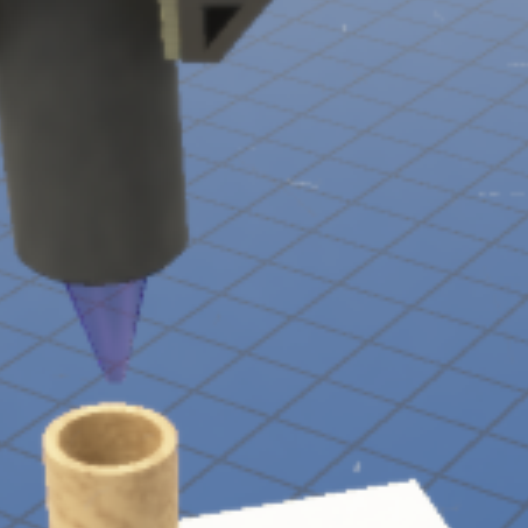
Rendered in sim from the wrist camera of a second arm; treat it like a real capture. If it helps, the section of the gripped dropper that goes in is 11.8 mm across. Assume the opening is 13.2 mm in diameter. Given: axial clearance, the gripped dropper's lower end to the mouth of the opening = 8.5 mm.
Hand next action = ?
Swing the gripped dropper's back end 3 degrees right, pivoting on its tip. Move the gripped dropper 1.0 mm left. Then guide it straight in.
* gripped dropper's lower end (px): (115, 377)
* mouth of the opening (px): (110, 438)
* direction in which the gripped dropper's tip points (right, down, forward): [0.01, 0.75, 0.66]
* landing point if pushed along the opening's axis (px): (118, 438)
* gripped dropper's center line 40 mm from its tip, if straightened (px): (99, 50)
